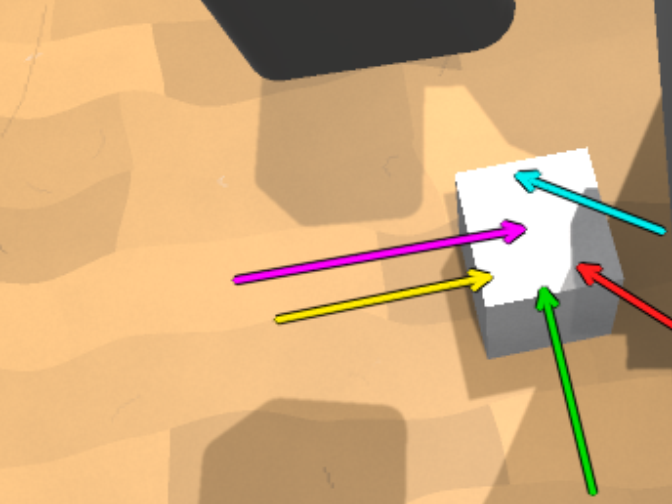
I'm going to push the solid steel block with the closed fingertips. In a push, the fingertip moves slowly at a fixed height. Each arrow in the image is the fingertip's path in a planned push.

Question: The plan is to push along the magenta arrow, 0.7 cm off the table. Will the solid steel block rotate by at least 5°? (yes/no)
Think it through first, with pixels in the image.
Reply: The push goes from (236, 280) to (521, 229).
In the image, it goes mostly right.
The center of mass is at (535, 256). Projected to the push's height, it's at (534, 270).
The push's line passes above the center of mass.
Pushing right, above the center of mass, turns it clockwise.
Answer: yes
